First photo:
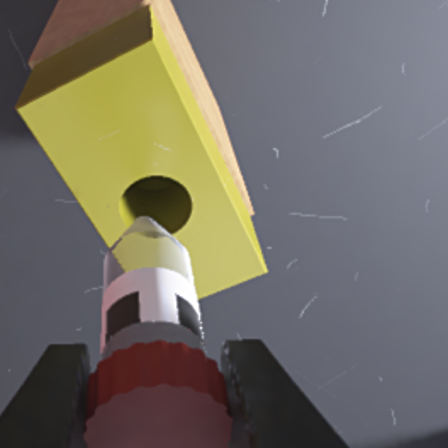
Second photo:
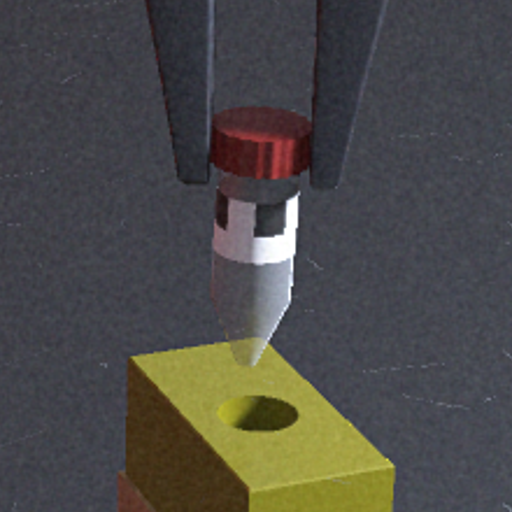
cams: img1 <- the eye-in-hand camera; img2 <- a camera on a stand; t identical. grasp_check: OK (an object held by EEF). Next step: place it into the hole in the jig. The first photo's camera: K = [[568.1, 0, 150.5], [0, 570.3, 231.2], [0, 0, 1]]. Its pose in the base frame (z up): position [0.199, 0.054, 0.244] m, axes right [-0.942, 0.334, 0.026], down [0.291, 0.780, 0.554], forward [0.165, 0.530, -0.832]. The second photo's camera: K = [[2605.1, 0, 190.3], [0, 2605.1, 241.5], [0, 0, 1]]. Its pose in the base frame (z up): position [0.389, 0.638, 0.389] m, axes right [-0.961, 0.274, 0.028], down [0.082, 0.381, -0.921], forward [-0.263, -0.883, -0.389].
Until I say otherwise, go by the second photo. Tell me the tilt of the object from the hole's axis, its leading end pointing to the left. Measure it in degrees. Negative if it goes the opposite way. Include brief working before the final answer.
Leading end at [245, 362]
50 mm back along its center line: [259, 159]
If it were straight, that would be at [254, 158]
The difference has a component of 5.6 px to the right
At about 4.5 px/mm, that's 5.6 / 4.5 = 1.2 mm
Its rear end leans asin(1.2 / 50) = 1° that way, so its leading end points to the left
Final answer: +1
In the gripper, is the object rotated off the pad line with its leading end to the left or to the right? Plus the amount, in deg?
Left, 2°
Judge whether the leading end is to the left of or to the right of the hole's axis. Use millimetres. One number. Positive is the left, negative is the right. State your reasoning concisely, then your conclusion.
Leading end at [245, 362], hole at [258, 413]
Gap along the axis ≈ 11.6 mm
Pushed straight in, it lands at [244, 407]
Its miss has a component of 14.1 px to the left
Scale that way ≈ 4.33 px/mm
Offset = 14.1 / 4.33 = 3.3 mm
Final answer: +3.3
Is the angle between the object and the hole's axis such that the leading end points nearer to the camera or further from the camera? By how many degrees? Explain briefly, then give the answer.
Leading end at [245, 362]
50 mm back along its center line: [259, 159]
If it were straight, that would be at [254, 158]
The difference has a component of 0.2 px nearer to the camera
At about 1.61 px/mm, that's 0.2 / 1.61 = 0.1 mm
Its rear end leans asin(0.1 / 50) = 0° that way
Final answer: 0°
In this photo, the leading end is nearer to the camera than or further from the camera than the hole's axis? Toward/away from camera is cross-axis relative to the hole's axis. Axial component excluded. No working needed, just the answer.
Further
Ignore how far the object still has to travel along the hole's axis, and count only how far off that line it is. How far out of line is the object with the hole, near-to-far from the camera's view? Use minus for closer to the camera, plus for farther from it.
+2.7 mm
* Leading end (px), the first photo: [143, 224]
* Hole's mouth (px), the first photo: [155, 207]
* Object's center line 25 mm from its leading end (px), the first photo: [148, 292]
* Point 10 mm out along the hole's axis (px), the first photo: [157, 229]
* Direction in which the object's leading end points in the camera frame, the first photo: [-0.05, -0.56, 0.83]
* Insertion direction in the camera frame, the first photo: [-0.03, -0.55, 0.83]
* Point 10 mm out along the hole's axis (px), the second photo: [259, 374]
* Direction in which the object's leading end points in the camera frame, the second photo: [-0.05, 0.92, 0.39]
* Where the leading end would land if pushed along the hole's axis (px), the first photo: [142, 199]
